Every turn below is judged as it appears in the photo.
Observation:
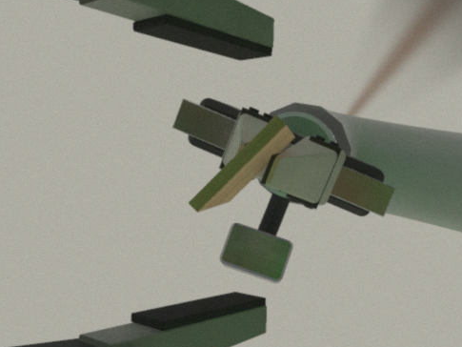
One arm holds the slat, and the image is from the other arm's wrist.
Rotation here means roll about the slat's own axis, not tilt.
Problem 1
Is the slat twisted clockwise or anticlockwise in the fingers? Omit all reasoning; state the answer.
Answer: Clockwise
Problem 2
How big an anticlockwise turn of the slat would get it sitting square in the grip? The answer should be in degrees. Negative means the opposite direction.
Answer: 23.1
